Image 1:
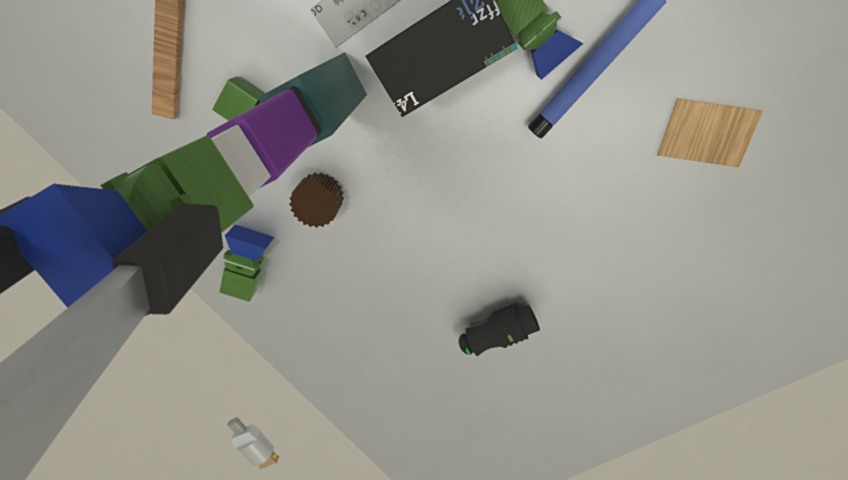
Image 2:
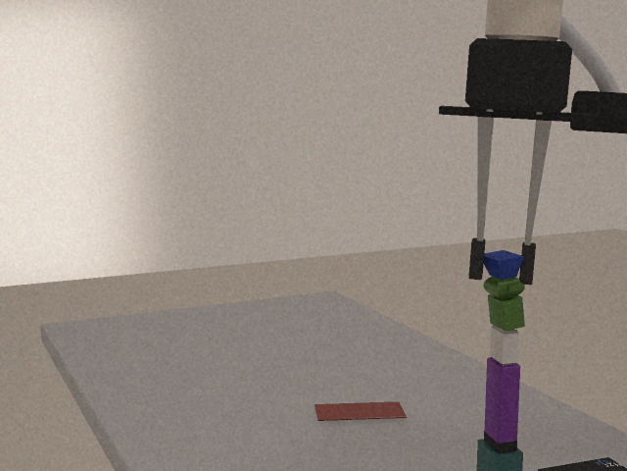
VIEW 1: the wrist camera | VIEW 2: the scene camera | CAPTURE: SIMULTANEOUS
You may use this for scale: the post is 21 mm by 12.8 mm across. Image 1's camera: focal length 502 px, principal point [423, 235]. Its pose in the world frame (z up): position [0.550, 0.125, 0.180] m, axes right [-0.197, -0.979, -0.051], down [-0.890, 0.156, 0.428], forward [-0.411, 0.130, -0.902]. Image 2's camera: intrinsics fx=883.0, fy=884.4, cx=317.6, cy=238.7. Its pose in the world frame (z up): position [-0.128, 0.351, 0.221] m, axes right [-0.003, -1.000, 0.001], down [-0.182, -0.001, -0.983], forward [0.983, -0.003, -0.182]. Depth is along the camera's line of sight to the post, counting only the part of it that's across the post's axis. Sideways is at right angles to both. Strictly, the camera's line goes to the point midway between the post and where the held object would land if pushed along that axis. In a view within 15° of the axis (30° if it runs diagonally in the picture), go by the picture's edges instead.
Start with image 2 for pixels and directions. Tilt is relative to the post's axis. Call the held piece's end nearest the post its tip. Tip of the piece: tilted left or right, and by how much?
Right by 7°
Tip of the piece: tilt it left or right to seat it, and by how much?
Left by 7°
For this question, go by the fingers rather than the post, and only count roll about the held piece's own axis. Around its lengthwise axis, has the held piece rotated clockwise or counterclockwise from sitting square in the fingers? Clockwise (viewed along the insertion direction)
counterclockwise
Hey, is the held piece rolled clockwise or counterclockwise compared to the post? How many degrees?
1 degree counterclockwise
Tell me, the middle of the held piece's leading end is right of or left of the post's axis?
right
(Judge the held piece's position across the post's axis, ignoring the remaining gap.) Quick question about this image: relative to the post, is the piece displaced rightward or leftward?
It's displaced rightward.
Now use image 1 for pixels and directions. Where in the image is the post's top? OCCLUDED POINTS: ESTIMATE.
[209, 181]
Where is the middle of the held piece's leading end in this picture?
[212, 181]
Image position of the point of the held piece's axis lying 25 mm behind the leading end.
[160, 213]
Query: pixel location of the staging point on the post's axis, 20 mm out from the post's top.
[178, 205]
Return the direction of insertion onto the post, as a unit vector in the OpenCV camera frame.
[0.05, -0.43, 0.90]
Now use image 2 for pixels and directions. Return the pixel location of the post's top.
[505, 327]
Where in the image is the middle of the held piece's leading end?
[507, 325]
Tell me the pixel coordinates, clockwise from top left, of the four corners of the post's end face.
[492, 324], [505, 323], [517, 330], [504, 331]
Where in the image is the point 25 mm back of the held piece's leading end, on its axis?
[504, 292]
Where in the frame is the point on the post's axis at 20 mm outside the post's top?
[506, 301]
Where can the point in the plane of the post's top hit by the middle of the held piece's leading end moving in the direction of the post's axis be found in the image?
[507, 327]
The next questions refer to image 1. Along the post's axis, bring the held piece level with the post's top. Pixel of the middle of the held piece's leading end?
[214, 179]
